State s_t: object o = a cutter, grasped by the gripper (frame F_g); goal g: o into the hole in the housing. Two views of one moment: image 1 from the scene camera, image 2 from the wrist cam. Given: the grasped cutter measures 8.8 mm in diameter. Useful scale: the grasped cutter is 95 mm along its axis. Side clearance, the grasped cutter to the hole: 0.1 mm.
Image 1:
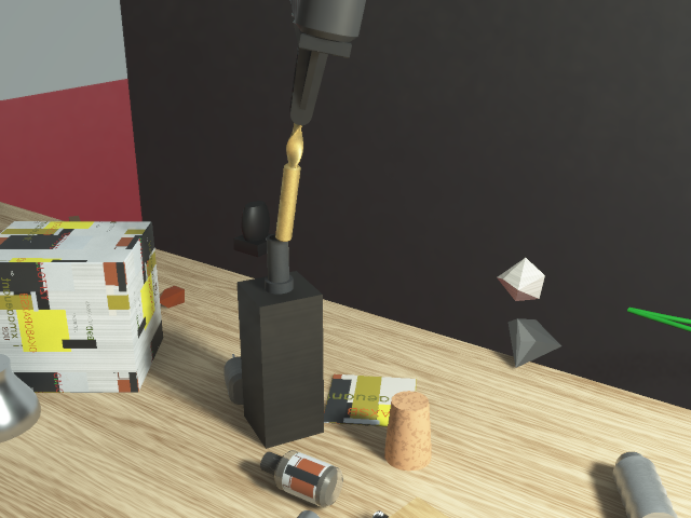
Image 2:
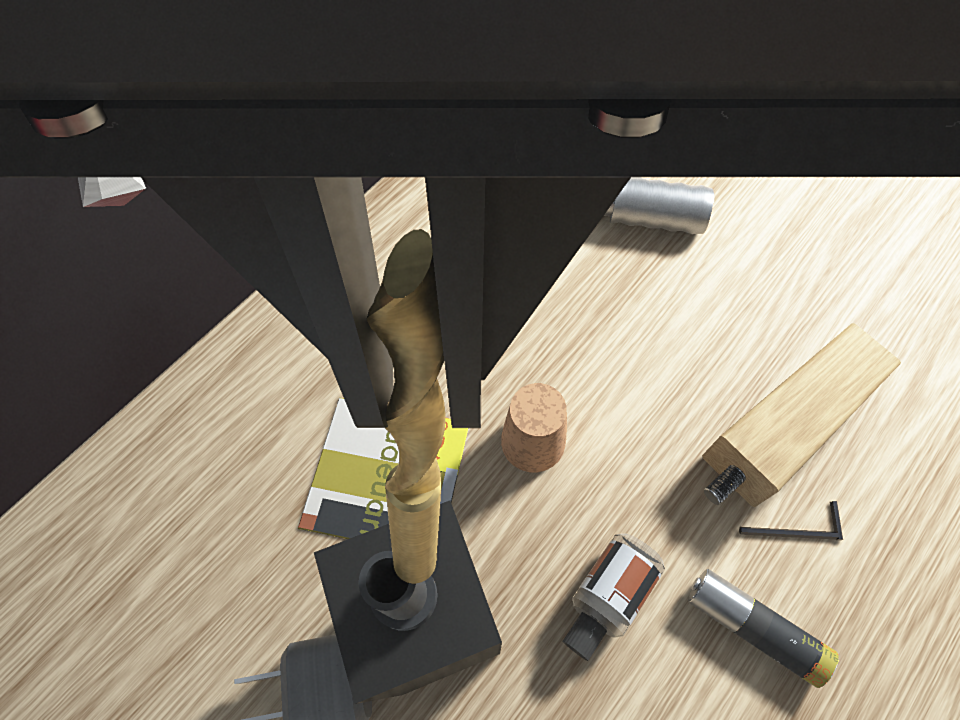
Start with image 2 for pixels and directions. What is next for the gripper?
Swing the cutter's back end 5.4° to the left and 7.9° toward the bottom of the picture, pivoting on its leading end. Move the cutter 5.7 mm to the left and 3.2 mm toward the bottom of the picture. Then guide it straight in.
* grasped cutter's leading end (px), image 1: (283,238)
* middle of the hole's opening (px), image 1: (277,237)
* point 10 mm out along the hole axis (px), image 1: (276,220)
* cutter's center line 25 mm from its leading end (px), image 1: (288,196)
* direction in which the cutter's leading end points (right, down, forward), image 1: [-0.15, 0.88, 0.45]
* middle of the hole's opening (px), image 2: (387,580)
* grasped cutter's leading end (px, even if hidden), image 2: (414,563)
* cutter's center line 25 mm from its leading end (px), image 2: (414,522)
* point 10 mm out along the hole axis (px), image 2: (380,573)
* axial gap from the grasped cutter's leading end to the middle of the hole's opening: 1.2 mm
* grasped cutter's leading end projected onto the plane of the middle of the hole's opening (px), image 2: (415,564)
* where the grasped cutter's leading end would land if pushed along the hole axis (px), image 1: (283,241)

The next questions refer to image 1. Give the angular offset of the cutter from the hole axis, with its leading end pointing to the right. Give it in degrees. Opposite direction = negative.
-7.9

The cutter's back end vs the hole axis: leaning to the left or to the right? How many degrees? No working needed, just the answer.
7.9° right
